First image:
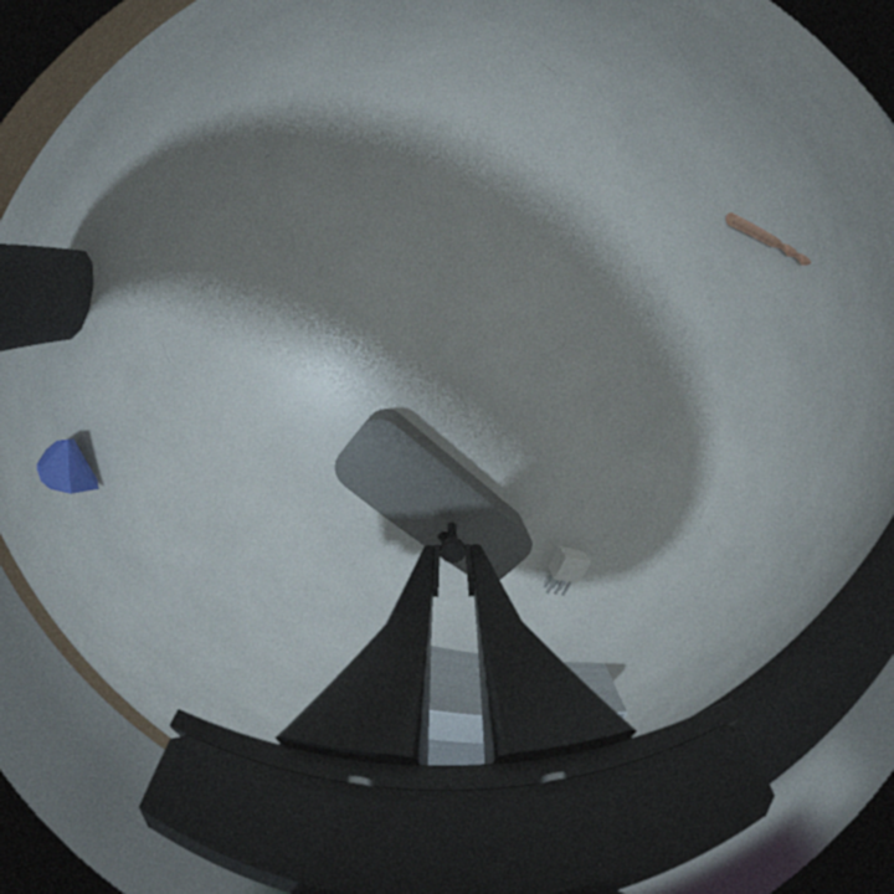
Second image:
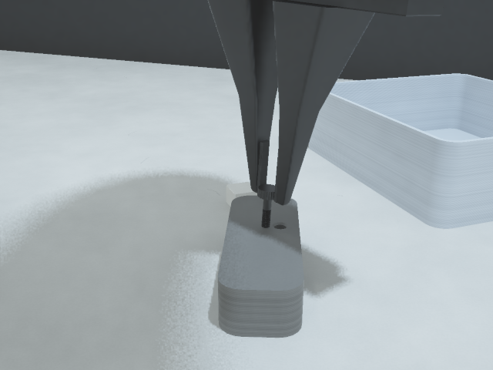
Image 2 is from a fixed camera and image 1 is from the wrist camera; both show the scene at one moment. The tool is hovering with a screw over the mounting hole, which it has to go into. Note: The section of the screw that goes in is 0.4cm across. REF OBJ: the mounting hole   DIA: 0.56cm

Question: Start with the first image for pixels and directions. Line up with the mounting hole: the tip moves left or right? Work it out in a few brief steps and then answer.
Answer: Tip at x=452, y=525, mounting hole at x=444, y=537
Gap along the axis ≈ 0.3 mm
Pushed straight in, it lands at x=452, y=525
Its miss has a component of 8.7 px right
Scale that way ≈ 2.4 px/mm
Offset = 8.7 / 2.4 = 3.6 mm
Answer: left

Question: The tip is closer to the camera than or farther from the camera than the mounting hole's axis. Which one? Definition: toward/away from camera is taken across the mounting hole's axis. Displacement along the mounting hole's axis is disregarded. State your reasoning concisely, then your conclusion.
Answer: The first image: tip at x=452, y=525, mounting hole at x=444, y=537
The second image: tip at x=265, y=226, mounting hole at x=280, y=225
Let g be the gap along the axis, d the offset away from the first image's camera, and s the offset to the right in the first image
s ≈ 3.6 mm
In the first image it looks -4.9 mm out along the axis: 0.54 g + 0.84 d - 0.02 s = -4.9
In the second image it looks -0.5 mm out along the axis: 0.9 g + 0.31 d + 0.29 s = -0.5
Solving: g = 0.3 mm, d = -6.0 mm
Answer: closer

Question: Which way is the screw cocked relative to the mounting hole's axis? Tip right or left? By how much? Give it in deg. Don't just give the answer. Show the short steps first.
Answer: Tip at x=452, y=525
10 mm back along its center line: x=452, y=539
If it were straight, that would be at x=453, y=538
The difference has a component of 1.2 px left
At about 2.58 px/mm, that's 1.2 / 2.58 = 0.5 mm
Its tail end leans asin(0.5 / 10) = 3° that way, so its tip points right
Answer: 3° right

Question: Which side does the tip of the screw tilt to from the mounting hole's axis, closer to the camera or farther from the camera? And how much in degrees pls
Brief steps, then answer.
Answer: If it were straight, the screw would be seen about 31° from end-on
It's seen about 33° from end-on
Its tail end leans 33 - 31 = 2° farther from the camera, so its tip points closer to the camera
Answer: 2° closer

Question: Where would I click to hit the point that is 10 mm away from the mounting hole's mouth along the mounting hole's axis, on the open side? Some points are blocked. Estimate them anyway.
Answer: x=445, y=551

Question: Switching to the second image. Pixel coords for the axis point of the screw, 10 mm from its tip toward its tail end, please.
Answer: x=267, y=206

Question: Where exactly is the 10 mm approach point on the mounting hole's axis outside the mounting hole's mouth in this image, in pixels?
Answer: x=280, y=205

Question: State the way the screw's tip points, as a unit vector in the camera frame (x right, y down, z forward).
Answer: [-0.06, 0.93, 0.36]

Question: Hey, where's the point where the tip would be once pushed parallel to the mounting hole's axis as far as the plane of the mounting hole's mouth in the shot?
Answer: x=265, y=226

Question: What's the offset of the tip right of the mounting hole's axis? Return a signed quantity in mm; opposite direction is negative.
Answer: -6.7

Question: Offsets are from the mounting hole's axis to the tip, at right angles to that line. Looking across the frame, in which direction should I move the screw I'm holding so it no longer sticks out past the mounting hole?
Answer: To the right.
